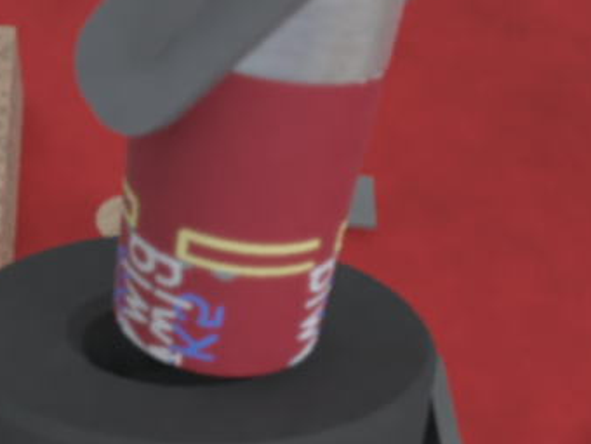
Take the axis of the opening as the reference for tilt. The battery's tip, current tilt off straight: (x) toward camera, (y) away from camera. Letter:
y
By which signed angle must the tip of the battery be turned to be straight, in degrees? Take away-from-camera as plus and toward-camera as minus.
-9°
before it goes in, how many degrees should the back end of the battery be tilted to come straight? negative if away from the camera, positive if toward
-9°
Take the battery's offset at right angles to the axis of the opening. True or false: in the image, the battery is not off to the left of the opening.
True
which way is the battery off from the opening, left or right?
right
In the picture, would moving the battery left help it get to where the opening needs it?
Yes
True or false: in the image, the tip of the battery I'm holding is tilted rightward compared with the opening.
False
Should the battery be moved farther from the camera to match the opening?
Yes
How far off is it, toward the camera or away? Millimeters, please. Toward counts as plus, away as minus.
+3.3 mm
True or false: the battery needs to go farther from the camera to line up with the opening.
True
